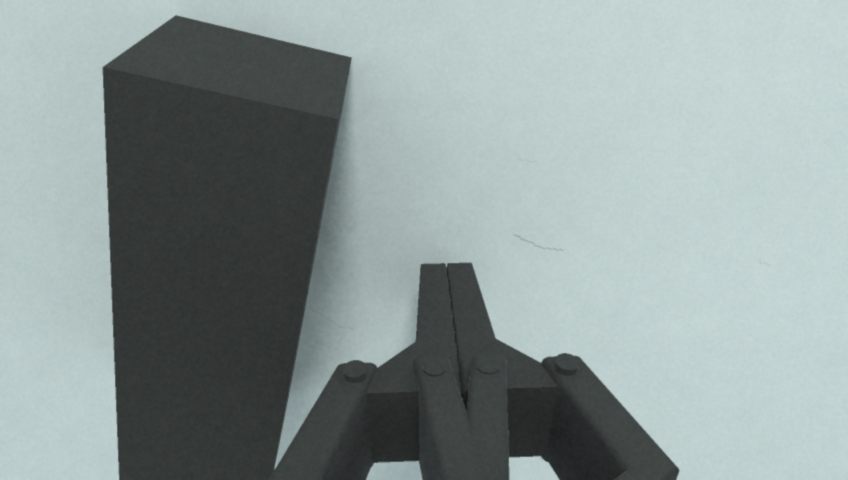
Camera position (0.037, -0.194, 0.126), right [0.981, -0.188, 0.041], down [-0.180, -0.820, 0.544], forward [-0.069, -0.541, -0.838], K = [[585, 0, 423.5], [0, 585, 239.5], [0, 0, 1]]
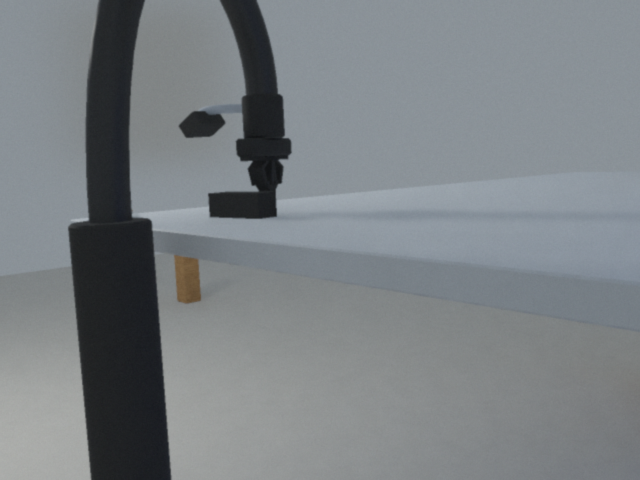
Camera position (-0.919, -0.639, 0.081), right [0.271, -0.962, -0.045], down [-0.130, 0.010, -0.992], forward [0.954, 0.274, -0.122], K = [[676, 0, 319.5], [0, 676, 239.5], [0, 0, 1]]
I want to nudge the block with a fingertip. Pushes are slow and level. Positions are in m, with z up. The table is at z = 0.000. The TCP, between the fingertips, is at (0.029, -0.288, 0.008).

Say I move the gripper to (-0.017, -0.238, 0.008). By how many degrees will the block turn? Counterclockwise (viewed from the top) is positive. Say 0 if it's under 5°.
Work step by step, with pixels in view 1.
The push goes from (445, 295) to (194, 157).
In view 1, it goes mostly left.
The center of mass is at (227, 283). Projected to the push's height, it's at (237, 259).
The push's line passes above the center of mass.
Pushing left, above the center of mass, turns it counterclockwise.
Answer: 37

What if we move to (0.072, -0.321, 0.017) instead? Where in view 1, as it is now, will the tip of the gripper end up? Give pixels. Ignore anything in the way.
(624, 383)
